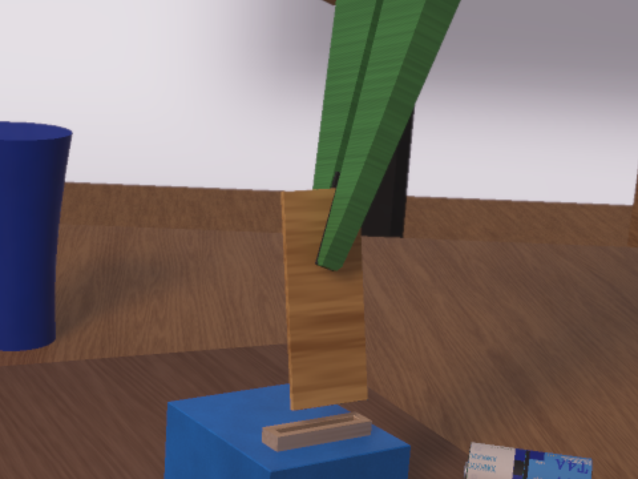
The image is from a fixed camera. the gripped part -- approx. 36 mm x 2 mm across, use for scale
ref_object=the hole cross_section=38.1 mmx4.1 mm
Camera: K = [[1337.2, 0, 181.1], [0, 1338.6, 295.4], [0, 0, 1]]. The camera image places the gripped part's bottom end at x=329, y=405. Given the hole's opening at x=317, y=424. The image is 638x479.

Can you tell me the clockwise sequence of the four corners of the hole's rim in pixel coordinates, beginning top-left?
x=274, y=429, x=353, y=415, x=359, y=419, x=280, y=432
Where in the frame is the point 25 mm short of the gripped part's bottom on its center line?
x=327, y=342
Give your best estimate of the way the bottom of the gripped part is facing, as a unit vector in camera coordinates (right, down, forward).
[0.05, 1.00, 0.08]
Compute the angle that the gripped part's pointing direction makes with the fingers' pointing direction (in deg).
22
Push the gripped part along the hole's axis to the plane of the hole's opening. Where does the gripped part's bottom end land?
x=328, y=421
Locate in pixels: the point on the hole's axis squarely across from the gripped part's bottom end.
x=319, y=407
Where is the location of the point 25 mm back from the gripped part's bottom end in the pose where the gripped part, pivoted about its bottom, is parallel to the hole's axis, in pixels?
x=334, y=345
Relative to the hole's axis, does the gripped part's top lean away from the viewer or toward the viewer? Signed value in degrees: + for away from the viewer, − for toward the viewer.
10
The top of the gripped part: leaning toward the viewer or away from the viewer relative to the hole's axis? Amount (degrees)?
10 deg away
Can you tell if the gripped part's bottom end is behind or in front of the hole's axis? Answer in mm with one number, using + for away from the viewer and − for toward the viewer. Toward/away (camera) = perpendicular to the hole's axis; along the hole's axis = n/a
4
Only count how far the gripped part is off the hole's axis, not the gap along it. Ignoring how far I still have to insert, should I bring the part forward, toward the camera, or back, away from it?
I should bring it forward.
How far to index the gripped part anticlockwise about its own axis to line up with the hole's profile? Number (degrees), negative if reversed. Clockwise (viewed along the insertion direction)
0
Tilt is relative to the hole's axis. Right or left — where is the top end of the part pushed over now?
It is pushed over to the left.
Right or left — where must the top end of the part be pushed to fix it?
It must be pushed to the right.
